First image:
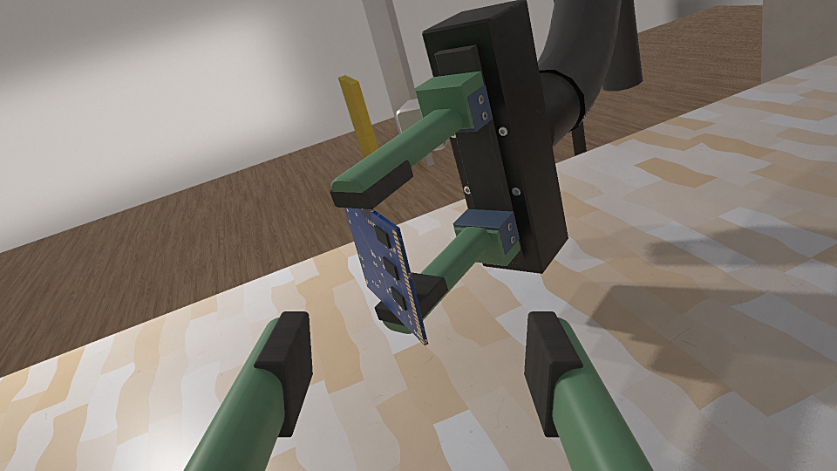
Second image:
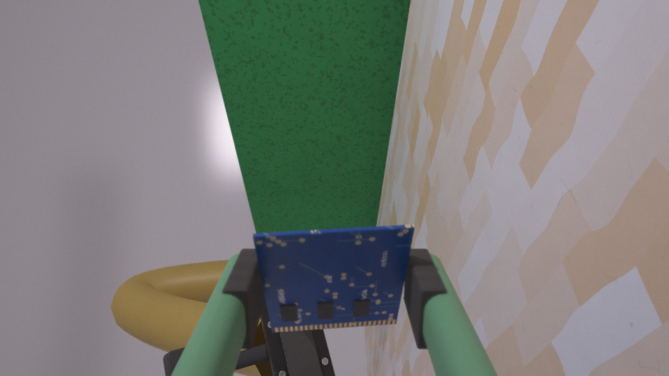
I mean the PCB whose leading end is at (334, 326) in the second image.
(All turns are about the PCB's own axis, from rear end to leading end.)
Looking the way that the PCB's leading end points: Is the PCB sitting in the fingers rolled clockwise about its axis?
No
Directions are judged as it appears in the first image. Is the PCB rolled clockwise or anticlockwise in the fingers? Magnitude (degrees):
Clockwise, 4 degrees
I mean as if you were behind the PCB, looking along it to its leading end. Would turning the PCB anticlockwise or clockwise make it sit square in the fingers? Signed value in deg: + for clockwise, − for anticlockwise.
4
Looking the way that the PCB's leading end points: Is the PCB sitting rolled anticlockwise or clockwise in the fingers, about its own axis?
Anticlockwise
